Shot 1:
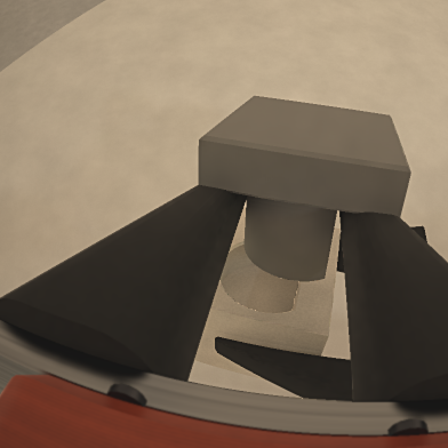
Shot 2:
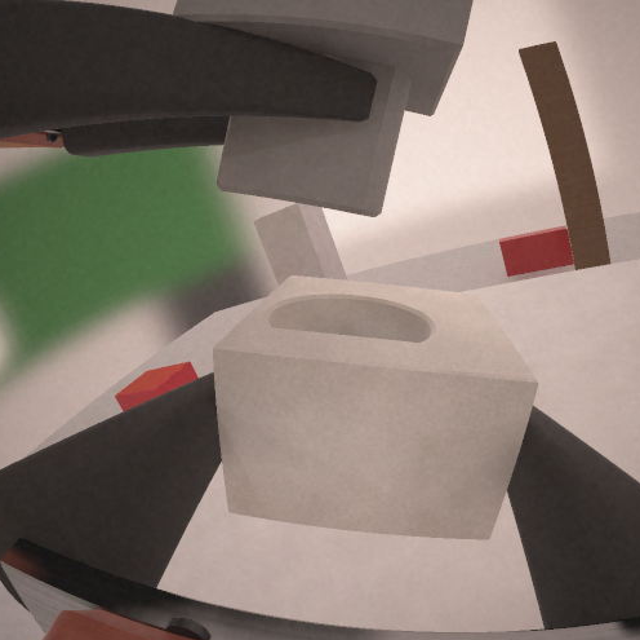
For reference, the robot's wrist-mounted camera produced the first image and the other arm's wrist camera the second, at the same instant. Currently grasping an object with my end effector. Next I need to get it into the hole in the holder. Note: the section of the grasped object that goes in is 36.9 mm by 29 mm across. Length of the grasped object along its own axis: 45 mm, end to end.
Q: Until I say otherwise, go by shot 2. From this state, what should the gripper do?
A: Swing the object's tail end 7° left and 3° towards the camera, pivoting on its leading end. Move the object 14.3 mm right and 7.6 mm away from the camera. Then guide it straight in.
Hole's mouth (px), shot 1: (269, 272)
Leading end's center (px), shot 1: (297, 249)
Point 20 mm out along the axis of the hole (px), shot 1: (275, 237)
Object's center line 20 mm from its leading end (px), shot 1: (304, 198)
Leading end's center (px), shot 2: (297, 202)
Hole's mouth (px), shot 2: (350, 316)
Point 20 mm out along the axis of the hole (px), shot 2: (357, 238)
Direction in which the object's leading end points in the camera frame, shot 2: [-0.21, 0.93, 0.30]
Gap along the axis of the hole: 28.1 mm
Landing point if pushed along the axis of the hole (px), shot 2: (291, 323)
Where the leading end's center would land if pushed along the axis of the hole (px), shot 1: (286, 300)

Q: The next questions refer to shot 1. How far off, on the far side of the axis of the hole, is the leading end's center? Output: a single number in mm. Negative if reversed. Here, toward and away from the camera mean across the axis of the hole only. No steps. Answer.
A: -13.6

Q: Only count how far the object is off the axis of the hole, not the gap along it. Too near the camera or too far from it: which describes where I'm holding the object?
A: Too near the camera.
